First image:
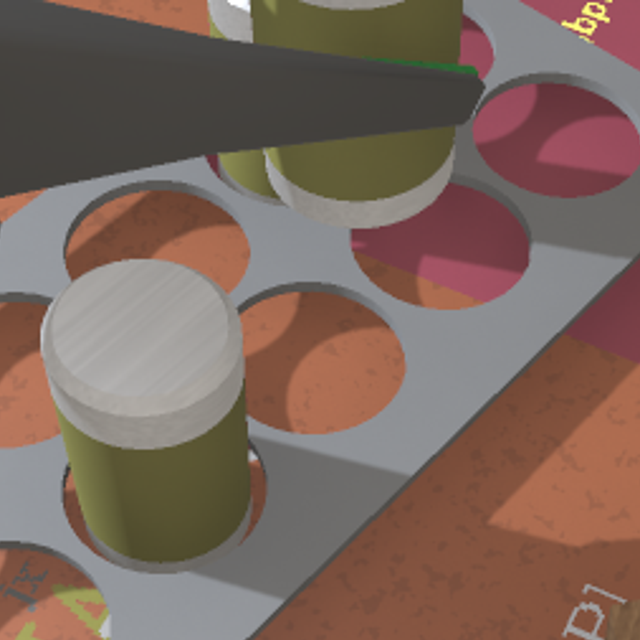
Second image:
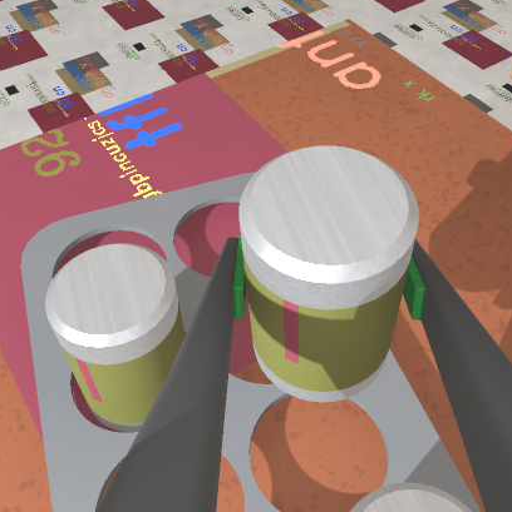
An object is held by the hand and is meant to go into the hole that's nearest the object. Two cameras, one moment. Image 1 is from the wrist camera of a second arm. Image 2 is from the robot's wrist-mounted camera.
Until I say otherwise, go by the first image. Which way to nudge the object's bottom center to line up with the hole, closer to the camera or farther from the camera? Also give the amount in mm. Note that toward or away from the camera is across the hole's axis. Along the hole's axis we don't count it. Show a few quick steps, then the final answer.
The first image: bottom at [359, 168], hole at [310, 355]
The second image: bottom at [320, 341], hole at [318, 450]
Let g be the gap along the axis, d the offset away from the first image's camera, and s the offset to the right in the first image
s ≈ 7.5 mm
In the first image it looks 29.6 mm out along the axis: 0.65 g + 0.76 d - 0.02 s = 29.6
In the second image it looks -3.0 mm across the axis (right is positive): -0.94 d + 0.34 s = -3.0
Solving: g = 38.9 mm, d = 5.9 mm
Answer: 5.9 mm closer

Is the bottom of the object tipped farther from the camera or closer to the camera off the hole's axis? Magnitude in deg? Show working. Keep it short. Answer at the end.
Bottom at [359, 168]
20 mm back along its center line: [357, 59]
If it were straight, that would be at [365, 60]
The difference has a component of 0.2 px farther from the camera
At about 4.63 px/mm, that's 0.2 / 4.63 = 0.0 mm
Its top leans asin(0.0 / 20) = 0° that way
Answer: 0°

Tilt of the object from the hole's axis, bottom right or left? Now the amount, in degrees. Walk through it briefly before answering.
Bottom at [359, 168]
20 mm back along its center line: [357, 59]
If it were straight, that would be at [365, 60]
The difference has a component of 8.0 px left
At about 6.66 px/mm, that's 8.0 / 6.66 = 1.2 mm
Its top leans asin(1.2 / 20) = 3° that way, so its bottom points right
Answer: 3° right
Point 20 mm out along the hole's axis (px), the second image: [323, 417]
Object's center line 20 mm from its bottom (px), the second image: [323, 294]
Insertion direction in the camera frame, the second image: [-0.02, 0.68, 0.73]
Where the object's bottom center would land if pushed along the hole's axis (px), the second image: [312, 416]
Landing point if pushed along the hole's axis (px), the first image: [350, 333]
